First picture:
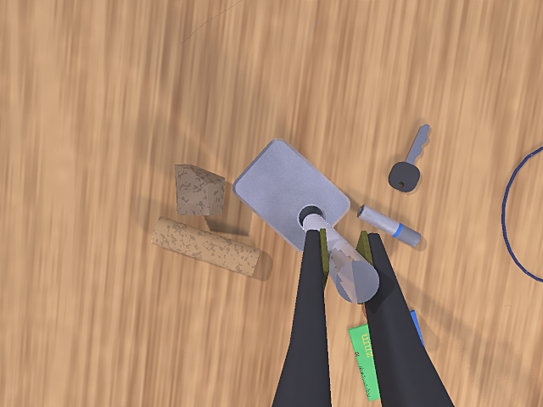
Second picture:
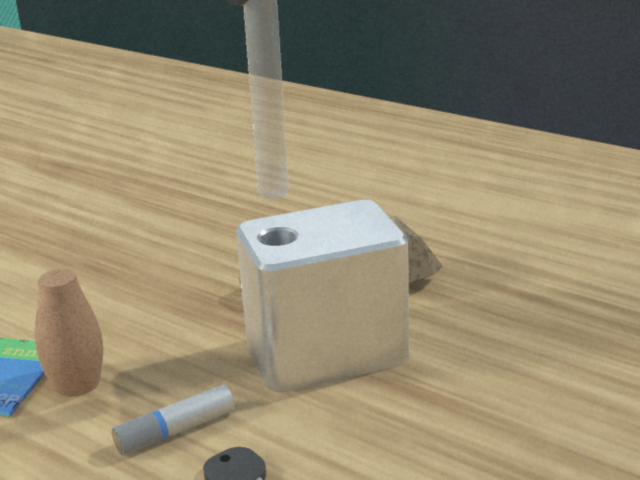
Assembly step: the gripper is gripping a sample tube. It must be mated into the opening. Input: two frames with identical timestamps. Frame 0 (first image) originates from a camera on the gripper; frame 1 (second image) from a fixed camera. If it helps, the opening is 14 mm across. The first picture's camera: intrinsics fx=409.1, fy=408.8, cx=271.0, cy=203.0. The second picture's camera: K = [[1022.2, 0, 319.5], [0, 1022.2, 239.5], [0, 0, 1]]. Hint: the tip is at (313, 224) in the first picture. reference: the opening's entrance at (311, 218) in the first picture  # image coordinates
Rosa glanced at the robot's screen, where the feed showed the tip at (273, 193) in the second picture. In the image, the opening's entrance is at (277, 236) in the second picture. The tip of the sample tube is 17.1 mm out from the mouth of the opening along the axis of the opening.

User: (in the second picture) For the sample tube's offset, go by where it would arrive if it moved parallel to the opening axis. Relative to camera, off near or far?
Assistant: Far
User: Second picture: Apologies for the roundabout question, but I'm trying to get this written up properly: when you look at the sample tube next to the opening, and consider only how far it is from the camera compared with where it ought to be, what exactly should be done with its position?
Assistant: Move it closer to the camera
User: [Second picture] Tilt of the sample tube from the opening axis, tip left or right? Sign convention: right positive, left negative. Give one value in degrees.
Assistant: 0
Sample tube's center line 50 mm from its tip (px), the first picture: (327, 242)
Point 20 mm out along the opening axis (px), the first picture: (315, 223)
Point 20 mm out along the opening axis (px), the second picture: (274, 187)
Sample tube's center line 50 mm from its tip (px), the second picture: (264, 61)
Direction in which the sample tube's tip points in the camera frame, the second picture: [0.04, 0.89, 0.46]
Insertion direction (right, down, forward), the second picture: [0.05, 0.89, 0.46]
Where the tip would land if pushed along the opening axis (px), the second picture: (276, 235)
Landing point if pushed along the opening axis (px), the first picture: (310, 219)
